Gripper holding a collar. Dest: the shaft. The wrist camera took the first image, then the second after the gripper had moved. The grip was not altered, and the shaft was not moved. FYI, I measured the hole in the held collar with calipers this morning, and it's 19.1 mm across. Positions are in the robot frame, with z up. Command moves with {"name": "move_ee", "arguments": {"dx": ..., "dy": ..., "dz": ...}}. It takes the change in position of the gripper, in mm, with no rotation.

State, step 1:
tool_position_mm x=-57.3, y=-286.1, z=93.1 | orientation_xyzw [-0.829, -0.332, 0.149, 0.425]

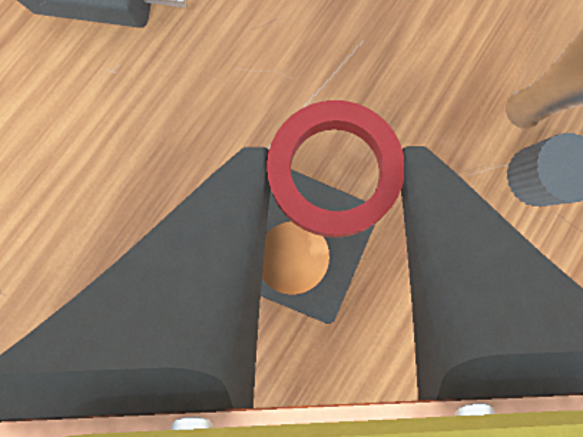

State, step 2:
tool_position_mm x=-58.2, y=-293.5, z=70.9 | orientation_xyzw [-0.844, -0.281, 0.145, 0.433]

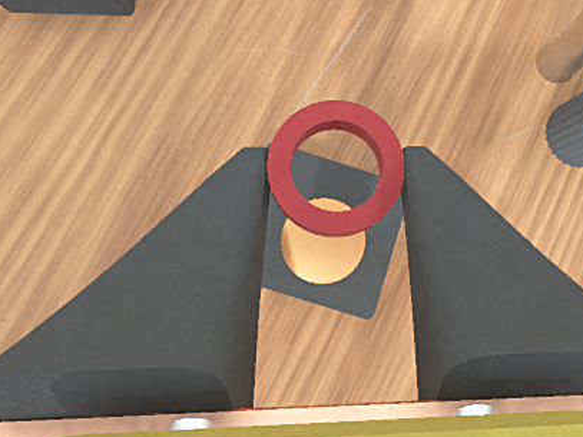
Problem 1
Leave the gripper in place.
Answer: {"name": "move_ee", "arguments": {"dx": 0.0, "dy": 0.0, "dz": 0.0}}
